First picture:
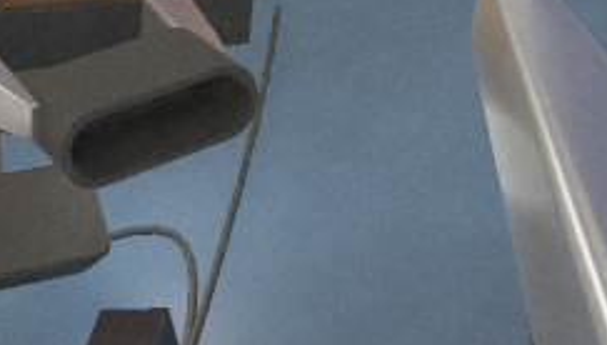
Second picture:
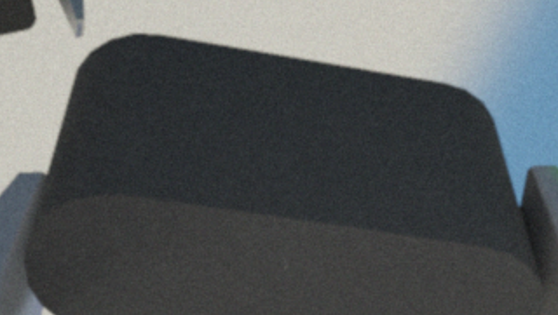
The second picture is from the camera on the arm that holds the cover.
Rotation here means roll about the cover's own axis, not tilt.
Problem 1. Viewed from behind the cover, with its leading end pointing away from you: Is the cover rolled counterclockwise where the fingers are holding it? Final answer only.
no

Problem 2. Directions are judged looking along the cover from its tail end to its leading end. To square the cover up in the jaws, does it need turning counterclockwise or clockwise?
counterclockwise

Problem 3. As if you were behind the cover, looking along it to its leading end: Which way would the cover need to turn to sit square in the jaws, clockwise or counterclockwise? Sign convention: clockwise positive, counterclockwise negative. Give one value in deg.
-12
